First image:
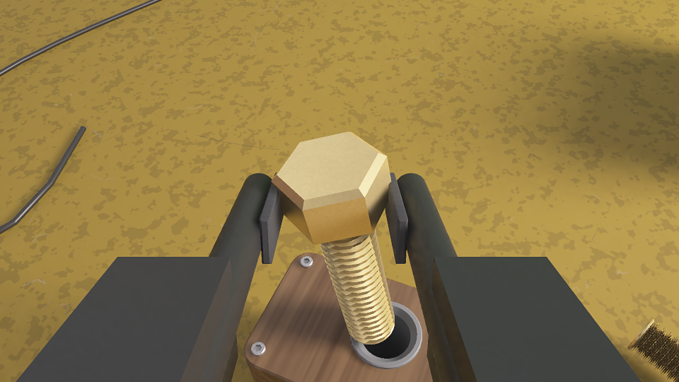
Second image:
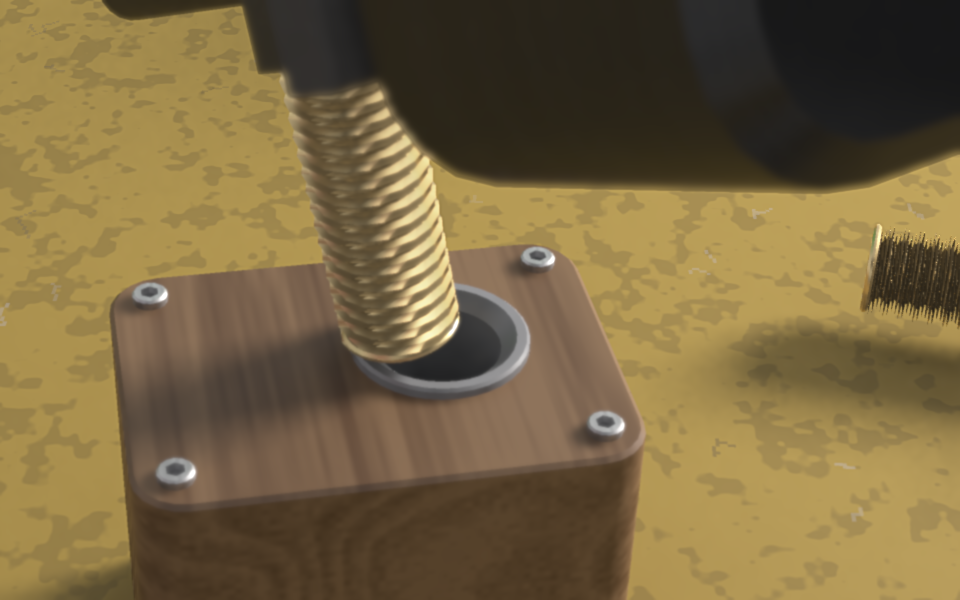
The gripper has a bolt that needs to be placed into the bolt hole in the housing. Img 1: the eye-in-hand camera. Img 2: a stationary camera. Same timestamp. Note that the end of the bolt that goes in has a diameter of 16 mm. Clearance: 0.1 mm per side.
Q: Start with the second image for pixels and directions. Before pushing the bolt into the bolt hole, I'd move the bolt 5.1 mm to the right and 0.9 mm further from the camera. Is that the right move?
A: No. Tilt the bolt's top 11° to the right, pivoting on its lower end. Then make that move, and guide it straight in.
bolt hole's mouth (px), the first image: (386, 332)
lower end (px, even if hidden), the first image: (371, 324)
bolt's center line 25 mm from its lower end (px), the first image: (358, 277)
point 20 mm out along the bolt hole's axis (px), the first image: (387, 301)
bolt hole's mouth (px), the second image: (440, 333)
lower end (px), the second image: (401, 327)
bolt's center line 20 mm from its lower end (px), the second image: (373, 201)
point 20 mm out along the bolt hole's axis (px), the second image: (444, 206)
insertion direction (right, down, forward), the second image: [-0.04, 0.80, 0.59]
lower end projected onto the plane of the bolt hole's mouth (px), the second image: (400, 336)
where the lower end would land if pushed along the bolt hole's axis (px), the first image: (371, 326)
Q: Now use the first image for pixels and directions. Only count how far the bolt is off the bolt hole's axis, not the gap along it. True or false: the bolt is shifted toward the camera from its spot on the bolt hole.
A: False
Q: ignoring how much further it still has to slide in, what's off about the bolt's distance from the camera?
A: it's too far
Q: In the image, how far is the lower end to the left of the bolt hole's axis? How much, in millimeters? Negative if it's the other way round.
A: 4.8
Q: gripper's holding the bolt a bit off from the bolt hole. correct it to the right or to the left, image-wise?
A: to the right
